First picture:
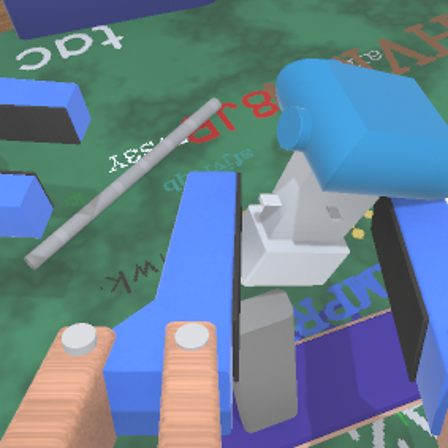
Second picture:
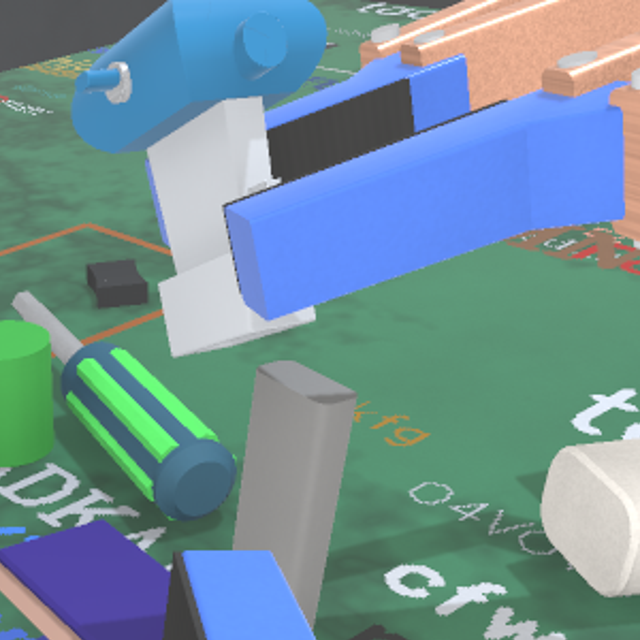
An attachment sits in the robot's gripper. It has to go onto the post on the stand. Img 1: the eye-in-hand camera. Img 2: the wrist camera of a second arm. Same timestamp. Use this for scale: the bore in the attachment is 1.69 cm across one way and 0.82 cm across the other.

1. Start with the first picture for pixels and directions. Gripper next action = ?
Tilt the attachment's rear end 29° left and 6° towards the camera, pivoting on its leading end. Move the attachment 6 mm left and 9 mm towards the camera. Then guide it straight on.
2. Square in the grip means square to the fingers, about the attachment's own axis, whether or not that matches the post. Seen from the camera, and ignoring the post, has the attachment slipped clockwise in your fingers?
No
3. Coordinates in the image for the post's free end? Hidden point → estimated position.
[254, 313]
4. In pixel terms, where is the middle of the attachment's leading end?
[275, 263]
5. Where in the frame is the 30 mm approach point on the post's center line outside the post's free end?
[242, 230]
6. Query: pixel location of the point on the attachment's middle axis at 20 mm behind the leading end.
[319, 202]
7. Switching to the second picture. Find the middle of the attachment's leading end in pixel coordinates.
[241, 339]
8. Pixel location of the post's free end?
[305, 381]
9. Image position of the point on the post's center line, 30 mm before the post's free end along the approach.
[339, 174]
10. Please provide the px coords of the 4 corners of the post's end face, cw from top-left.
[250, 367], [289, 358], [363, 395], [324, 406]
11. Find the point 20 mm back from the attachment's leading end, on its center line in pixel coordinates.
[216, 205]
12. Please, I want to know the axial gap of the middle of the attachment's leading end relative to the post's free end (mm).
5
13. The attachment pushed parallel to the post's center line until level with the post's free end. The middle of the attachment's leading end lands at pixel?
[237, 372]
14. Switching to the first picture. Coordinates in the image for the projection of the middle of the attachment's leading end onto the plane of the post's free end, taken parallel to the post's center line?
[276, 276]
